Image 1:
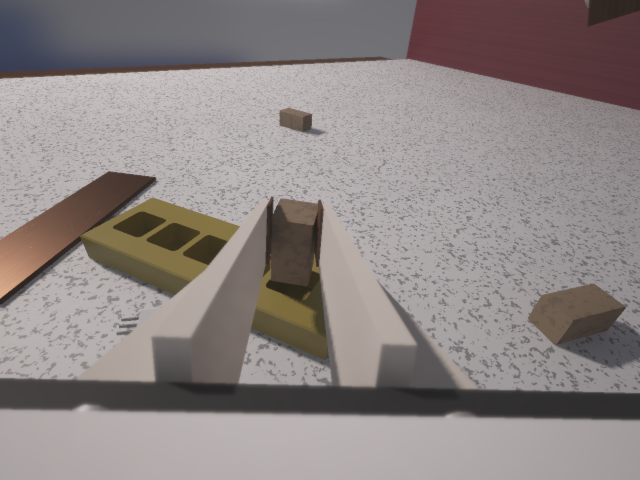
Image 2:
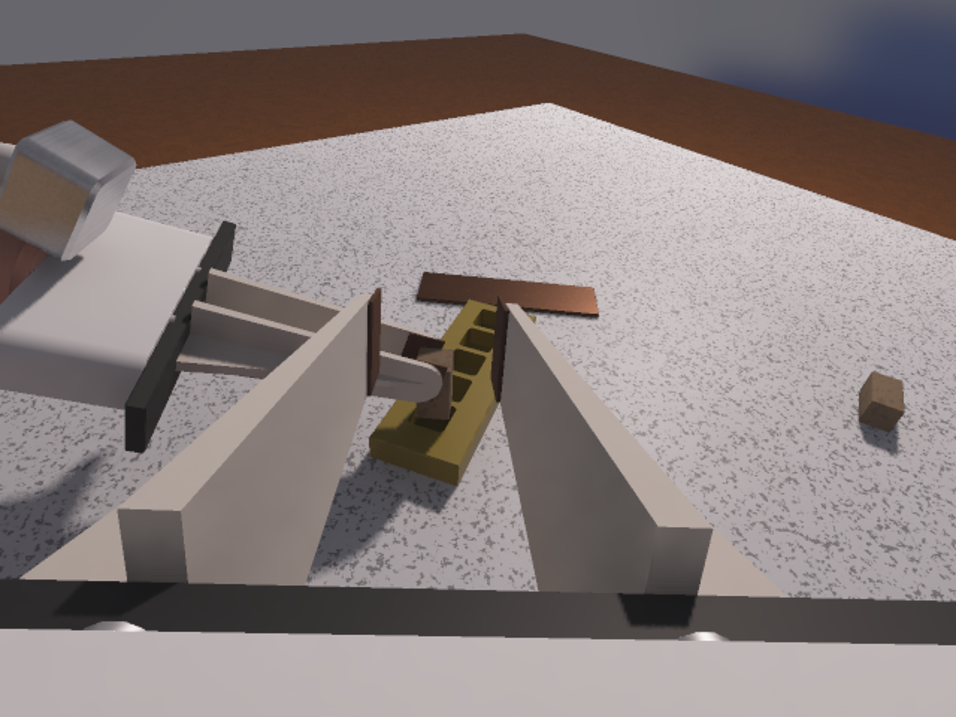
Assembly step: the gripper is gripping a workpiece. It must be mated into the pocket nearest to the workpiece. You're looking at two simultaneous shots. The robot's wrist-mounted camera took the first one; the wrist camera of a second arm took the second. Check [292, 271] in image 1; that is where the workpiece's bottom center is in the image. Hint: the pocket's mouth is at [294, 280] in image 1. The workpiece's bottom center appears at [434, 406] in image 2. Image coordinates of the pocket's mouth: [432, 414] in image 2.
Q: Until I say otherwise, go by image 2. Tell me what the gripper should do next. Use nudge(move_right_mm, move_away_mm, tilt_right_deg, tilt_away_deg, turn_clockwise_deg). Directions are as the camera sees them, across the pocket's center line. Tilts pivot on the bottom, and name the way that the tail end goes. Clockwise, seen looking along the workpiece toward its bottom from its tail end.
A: nudge(-1.0, -0.8, 1, 2, 17)
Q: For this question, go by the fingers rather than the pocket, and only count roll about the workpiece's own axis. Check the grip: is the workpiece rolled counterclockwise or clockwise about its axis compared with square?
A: clockwise
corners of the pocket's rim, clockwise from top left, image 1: [285, 261], [323, 274], [303, 302], [263, 286]
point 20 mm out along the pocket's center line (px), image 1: [295, 243]
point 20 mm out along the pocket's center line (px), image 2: [433, 384]
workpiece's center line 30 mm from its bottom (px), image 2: [434, 360]
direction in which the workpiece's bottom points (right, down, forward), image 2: [-0.05, 0.76, 0.64]
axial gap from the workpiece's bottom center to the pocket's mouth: 4 mm
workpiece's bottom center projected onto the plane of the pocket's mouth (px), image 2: [434, 413]
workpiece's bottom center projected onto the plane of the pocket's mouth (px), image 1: [292, 278]
